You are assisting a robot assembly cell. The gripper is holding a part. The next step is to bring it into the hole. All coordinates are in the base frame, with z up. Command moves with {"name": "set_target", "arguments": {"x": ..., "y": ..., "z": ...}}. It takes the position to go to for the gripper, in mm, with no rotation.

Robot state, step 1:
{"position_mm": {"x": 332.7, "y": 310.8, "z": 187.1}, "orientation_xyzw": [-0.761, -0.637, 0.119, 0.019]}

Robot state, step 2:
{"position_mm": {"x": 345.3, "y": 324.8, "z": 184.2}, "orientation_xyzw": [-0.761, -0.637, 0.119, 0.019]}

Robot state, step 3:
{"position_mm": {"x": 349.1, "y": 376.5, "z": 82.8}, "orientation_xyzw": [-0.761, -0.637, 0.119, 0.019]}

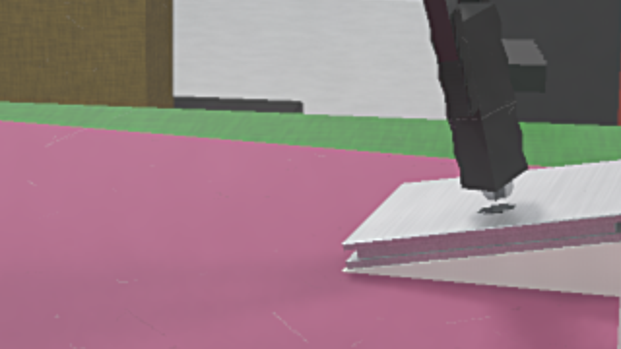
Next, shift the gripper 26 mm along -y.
{"name": "set_target", "arguments": {"x": 349.1, "y": 350.5, "z": 82.8}}

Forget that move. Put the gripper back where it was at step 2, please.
{"name": "set_target", "arguments": {"x": 345.3, "y": 324.8, "z": 184.2}}
